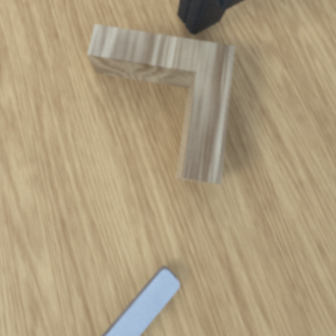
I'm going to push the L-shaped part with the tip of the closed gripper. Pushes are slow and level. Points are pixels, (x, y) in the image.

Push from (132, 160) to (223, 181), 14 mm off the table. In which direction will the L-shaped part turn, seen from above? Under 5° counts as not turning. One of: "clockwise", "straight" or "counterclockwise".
counterclockwise
